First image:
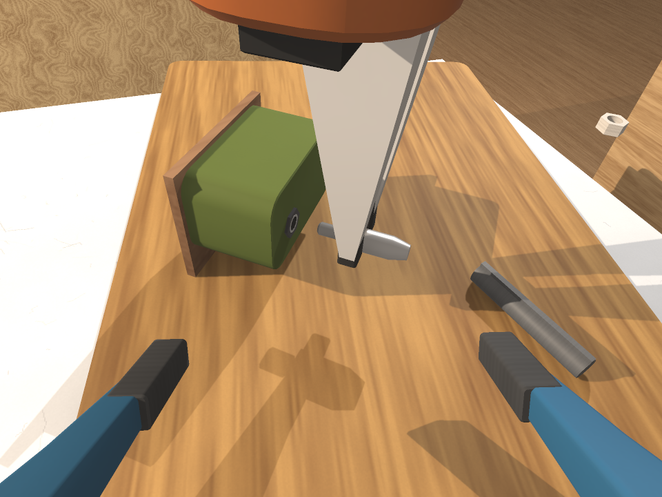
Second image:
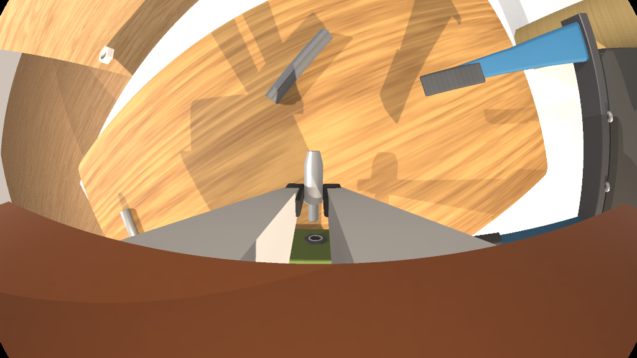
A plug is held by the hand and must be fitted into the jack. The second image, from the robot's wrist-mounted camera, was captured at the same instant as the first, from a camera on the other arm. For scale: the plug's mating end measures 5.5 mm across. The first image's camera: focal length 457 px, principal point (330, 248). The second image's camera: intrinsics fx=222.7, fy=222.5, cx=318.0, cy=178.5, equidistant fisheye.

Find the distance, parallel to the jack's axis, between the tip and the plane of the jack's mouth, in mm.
10.7 mm
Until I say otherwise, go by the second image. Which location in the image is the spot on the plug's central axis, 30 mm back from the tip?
(313, 166)
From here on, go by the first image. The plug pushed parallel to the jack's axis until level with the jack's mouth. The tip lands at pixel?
(294, 220)
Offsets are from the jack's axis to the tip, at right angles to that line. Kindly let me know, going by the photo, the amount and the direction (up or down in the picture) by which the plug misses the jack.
Up, 1.2 mm
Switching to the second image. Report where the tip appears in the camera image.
(313, 220)
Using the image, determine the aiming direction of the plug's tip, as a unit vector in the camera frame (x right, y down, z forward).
[-0.01, 0.98, 0.20]
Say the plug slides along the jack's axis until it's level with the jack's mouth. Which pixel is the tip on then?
(313, 238)
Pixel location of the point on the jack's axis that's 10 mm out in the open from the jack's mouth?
(315, 221)
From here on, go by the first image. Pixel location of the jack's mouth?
(293, 223)
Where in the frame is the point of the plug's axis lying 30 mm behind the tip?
(388, 247)
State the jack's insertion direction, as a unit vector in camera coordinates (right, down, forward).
[-0.94, -0.28, 0.19]
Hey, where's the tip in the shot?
(318, 227)
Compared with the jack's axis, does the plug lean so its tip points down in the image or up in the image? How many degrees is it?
Down, 1 degree
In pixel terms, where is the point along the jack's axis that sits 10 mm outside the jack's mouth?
(316, 229)
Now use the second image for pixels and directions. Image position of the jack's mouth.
(315, 238)
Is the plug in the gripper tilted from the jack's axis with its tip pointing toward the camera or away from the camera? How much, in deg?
Away, 2 degrees
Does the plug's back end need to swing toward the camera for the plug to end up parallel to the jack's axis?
No
